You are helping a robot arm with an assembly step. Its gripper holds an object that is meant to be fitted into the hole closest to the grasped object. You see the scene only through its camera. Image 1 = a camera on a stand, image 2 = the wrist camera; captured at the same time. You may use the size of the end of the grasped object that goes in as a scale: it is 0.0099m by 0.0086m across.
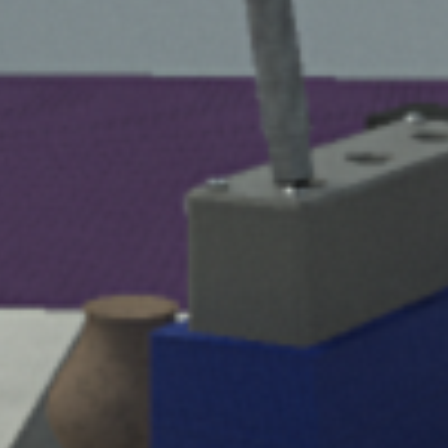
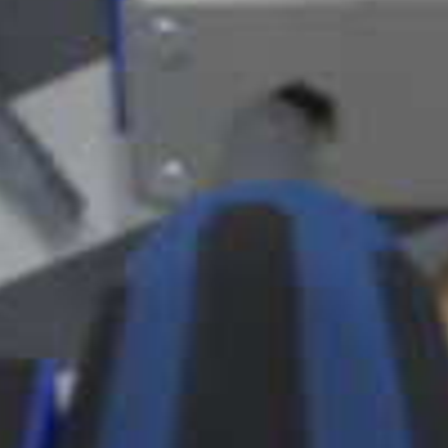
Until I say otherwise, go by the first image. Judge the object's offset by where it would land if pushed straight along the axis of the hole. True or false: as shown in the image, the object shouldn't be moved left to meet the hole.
True
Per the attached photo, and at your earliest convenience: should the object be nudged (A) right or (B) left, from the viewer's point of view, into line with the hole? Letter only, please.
A
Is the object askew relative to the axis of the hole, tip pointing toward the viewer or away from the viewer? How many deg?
toward, 5°
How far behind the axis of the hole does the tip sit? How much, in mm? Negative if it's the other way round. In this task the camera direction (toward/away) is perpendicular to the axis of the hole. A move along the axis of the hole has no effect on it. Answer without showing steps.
-2.9
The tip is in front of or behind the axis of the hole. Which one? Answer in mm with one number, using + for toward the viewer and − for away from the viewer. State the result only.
2.9
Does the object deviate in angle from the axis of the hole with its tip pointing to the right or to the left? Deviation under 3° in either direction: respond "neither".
right
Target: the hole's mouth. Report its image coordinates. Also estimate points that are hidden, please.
(301, 182)
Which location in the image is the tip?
(294, 180)
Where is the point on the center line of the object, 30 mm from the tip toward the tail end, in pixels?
(273, 38)
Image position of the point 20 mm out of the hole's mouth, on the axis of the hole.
(300, 87)
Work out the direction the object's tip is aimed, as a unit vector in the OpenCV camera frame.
[0.14, 0.99, -0.05]
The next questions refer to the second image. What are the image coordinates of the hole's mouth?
(295, 127)
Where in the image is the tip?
(267, 132)
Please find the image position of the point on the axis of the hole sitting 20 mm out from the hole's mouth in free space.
(299, 221)
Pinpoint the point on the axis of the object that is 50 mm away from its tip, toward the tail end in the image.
(269, 352)
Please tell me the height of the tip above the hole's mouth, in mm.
0.8 mm
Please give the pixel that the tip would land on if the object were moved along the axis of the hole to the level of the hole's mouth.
(267, 128)
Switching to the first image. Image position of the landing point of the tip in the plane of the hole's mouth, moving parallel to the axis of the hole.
(294, 184)
